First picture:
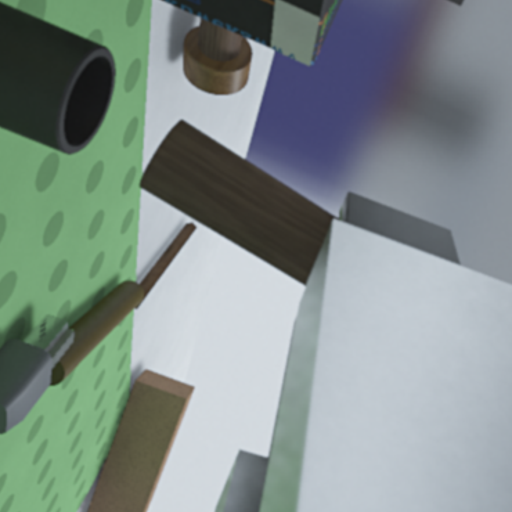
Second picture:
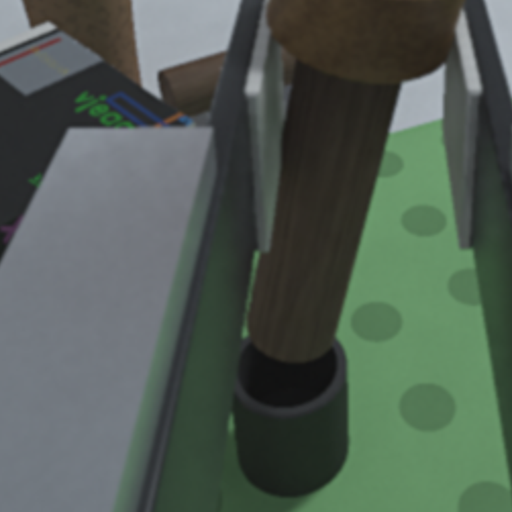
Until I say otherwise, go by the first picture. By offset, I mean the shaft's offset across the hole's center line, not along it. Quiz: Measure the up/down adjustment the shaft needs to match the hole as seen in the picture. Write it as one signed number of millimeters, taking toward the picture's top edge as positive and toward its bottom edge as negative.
+3.7 mm
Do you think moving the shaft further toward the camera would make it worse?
Yes
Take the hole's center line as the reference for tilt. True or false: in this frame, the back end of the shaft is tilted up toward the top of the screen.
False
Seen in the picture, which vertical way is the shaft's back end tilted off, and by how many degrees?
Down, 10°
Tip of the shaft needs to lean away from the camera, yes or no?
Yes
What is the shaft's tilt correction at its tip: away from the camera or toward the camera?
The tip needs 6° away from the camera.
